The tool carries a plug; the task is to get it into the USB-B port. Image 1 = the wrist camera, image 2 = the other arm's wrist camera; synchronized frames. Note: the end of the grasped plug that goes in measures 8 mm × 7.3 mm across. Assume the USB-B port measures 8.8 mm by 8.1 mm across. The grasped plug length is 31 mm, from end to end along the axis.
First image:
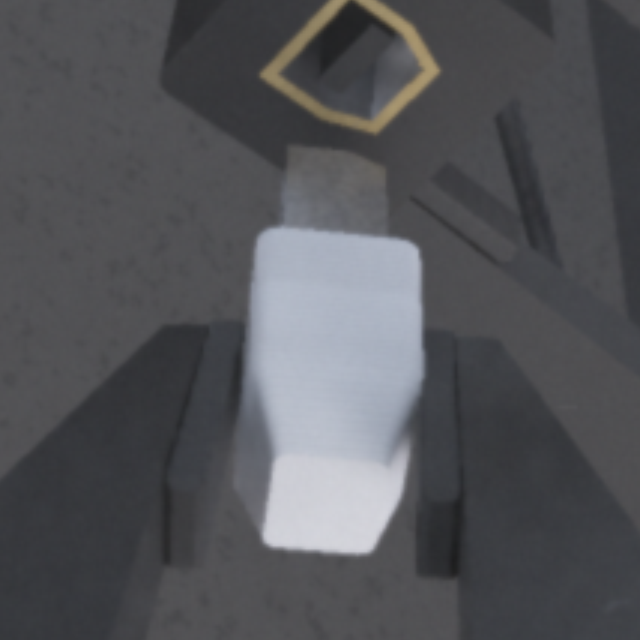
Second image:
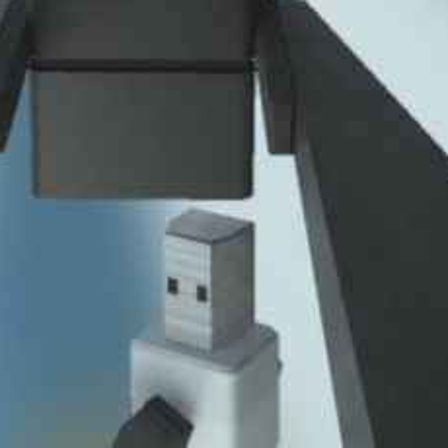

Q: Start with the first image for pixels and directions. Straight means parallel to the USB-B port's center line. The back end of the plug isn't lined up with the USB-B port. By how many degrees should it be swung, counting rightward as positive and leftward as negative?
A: -2°
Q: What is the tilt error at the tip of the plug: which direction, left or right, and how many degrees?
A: Left, 2°
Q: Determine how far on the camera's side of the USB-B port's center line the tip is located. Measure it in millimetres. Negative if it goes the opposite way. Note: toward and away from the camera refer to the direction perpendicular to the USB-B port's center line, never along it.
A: -7.1
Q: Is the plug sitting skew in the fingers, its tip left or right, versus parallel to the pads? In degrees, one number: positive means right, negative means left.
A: -2
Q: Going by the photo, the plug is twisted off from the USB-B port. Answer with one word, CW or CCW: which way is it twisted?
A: CCW
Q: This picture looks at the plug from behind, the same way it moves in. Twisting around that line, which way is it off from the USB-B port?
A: Counterclockwise.
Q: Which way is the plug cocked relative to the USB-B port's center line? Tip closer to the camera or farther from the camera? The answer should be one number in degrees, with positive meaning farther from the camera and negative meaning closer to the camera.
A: -2
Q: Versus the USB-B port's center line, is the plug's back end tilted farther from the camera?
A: yes
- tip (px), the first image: (331, 190)
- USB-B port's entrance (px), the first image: (356, 65)
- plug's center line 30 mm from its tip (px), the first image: (325, 496)
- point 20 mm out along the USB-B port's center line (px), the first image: (345, 229)
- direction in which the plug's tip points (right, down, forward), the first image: [-0.02, -0.60, 0.80]
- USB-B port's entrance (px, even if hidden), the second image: (144, 157)
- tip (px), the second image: (205, 225)
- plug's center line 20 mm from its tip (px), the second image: (206, 404)
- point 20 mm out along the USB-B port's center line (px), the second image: (144, 330)
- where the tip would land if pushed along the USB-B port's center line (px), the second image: (205, 169)
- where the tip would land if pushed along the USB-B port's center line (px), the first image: (335, 143)
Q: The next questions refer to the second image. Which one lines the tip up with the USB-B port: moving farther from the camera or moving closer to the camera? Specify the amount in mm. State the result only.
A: farther, 3.2 mm
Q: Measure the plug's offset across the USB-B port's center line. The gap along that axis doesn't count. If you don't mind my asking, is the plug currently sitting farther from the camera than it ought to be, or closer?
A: closer
